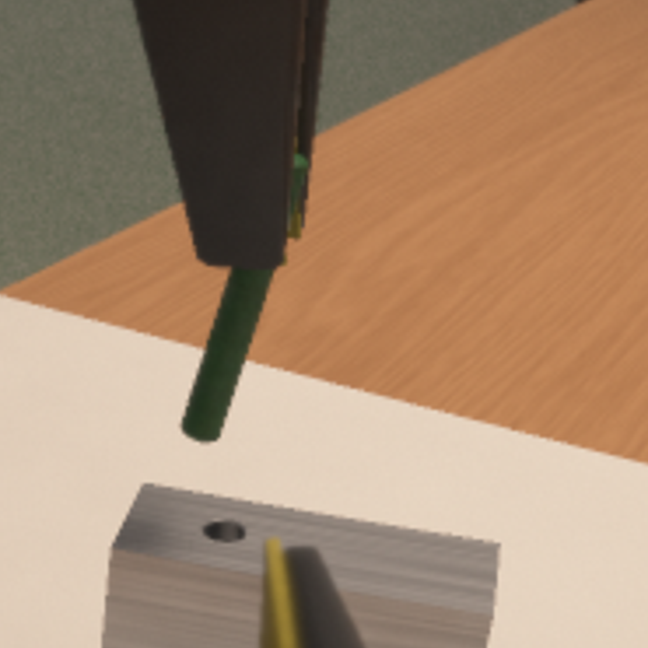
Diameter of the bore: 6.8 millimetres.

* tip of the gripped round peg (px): (198, 435)
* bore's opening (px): (224, 530)
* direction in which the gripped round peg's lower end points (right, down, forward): [-0.25, 0.93, 0.27]
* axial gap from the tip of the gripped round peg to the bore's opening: 16 mm
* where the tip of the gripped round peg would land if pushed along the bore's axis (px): (188, 522)
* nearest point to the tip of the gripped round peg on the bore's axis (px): (235, 442)
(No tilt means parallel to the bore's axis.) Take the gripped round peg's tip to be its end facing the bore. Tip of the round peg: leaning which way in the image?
Left
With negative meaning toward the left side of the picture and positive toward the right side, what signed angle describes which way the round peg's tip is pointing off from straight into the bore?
-11°
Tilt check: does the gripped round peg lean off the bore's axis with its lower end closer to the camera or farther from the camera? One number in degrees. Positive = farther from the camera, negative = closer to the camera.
-6
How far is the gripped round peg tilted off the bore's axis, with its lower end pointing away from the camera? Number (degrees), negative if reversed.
-6
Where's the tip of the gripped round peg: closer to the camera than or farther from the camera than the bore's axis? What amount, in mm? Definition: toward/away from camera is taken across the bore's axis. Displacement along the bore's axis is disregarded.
1 mm farther
